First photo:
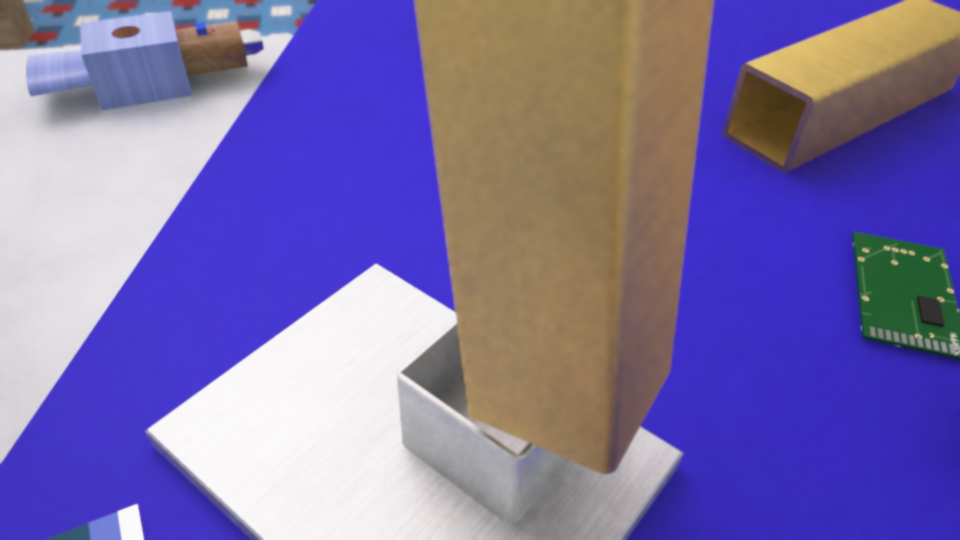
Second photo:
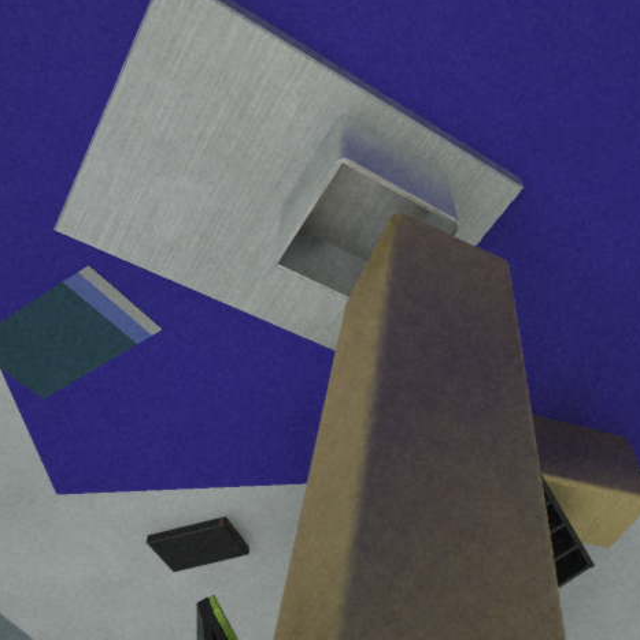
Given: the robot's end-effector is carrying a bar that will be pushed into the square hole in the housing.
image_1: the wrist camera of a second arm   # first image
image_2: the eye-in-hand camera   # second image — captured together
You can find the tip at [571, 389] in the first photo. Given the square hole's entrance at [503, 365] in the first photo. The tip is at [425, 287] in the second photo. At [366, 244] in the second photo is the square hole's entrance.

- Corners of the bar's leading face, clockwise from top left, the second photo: [394, 209], [512, 263], [452, 355], [342, 309]
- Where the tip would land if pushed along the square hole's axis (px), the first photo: [568, 406]

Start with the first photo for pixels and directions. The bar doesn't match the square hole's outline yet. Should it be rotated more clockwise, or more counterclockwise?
It should be rotated more clockwise.

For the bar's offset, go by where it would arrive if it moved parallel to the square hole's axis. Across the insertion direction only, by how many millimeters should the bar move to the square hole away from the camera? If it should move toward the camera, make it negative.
+8.2 mm

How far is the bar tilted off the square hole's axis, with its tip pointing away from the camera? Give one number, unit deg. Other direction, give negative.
-4

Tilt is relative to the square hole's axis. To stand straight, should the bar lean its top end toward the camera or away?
toward
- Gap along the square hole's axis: 5.5 mm
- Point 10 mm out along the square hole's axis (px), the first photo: [505, 333]
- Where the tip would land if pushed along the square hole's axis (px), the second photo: [423, 274]
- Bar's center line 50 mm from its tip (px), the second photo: [419, 434]

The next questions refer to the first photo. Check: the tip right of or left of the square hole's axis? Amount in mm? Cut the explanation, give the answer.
Right, 13.9 mm

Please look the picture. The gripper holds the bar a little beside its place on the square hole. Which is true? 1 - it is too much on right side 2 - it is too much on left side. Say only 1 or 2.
1
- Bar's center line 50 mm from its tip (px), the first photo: [570, 163]
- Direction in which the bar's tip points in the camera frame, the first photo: [0.08, 0.78, 0.62]

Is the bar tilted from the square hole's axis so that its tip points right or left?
Right

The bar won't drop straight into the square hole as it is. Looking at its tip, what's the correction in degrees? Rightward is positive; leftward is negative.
-6°
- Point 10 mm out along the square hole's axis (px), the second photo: [367, 268]
